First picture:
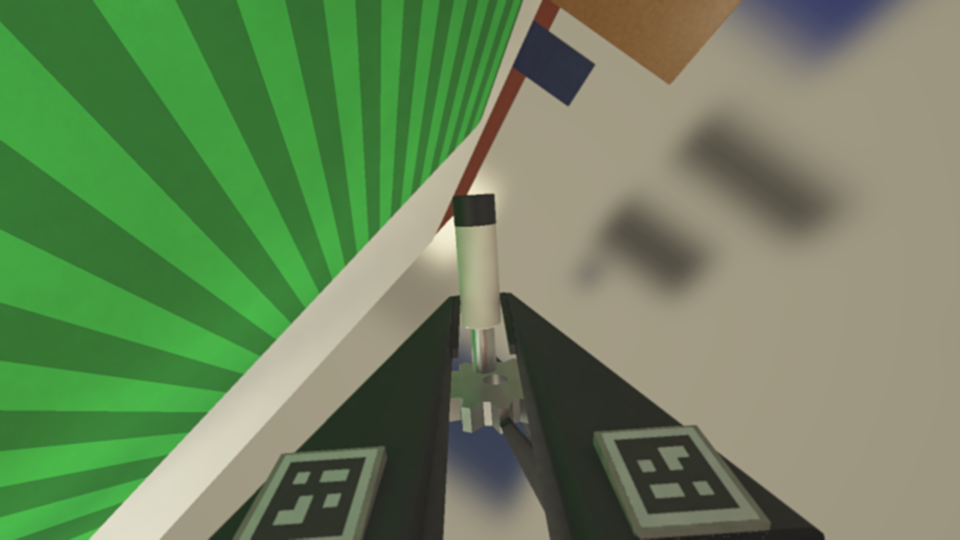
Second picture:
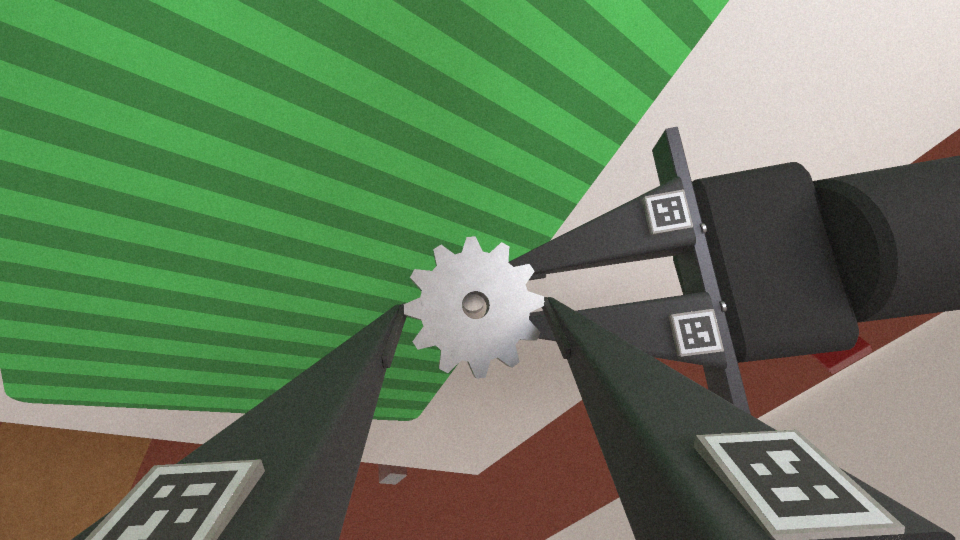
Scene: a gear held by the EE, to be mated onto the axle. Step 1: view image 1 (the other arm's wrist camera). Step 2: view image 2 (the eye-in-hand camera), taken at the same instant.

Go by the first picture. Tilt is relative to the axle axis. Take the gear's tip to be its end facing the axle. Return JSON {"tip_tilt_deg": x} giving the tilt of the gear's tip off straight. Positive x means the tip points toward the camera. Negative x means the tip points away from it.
{"tip_tilt_deg": -6}
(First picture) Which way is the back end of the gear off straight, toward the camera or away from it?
Toward the camera, by 6°.
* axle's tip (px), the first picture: (484, 367)
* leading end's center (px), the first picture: (495, 379)
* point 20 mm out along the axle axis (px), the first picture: (487, 411)
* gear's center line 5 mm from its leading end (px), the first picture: (495, 391)
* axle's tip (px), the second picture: (472, 298)
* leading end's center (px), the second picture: (473, 307)
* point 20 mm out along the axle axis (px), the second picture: (472, 292)
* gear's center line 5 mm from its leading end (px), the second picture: (474, 305)
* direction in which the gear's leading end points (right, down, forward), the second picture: [-0.12, 0.19, 0.97]
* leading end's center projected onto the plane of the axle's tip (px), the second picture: (473, 308)
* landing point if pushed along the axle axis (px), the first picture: (494, 366)
